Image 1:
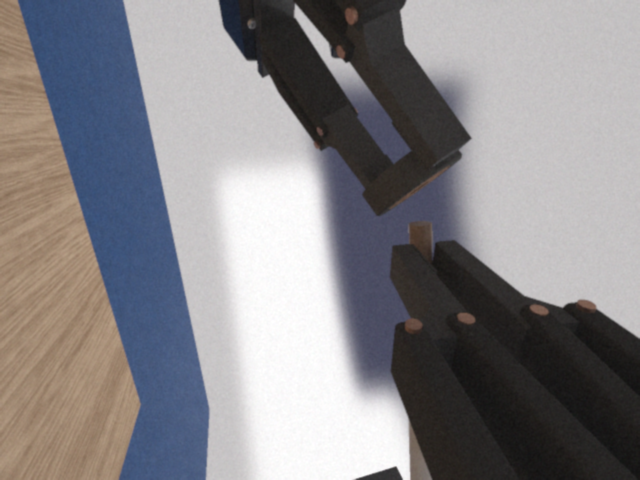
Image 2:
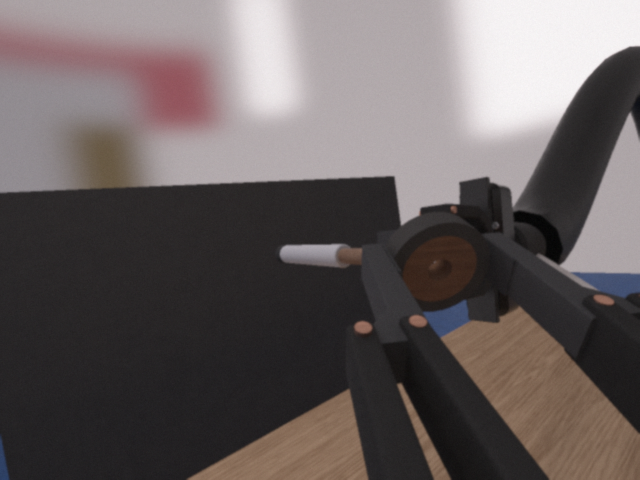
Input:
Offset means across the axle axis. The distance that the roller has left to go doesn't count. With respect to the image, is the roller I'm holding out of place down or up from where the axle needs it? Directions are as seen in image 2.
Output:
up

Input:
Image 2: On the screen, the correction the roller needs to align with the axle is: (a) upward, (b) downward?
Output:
(b) downward

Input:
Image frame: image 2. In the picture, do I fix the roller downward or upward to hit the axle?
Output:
Fix it downward in the picture.

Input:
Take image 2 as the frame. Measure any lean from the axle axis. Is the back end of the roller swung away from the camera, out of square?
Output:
No

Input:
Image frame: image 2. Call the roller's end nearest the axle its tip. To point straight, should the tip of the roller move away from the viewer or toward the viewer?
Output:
toward

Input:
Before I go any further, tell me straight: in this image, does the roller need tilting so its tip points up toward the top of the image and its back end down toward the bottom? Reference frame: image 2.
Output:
No

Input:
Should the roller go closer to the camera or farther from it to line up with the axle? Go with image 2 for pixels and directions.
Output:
Farther
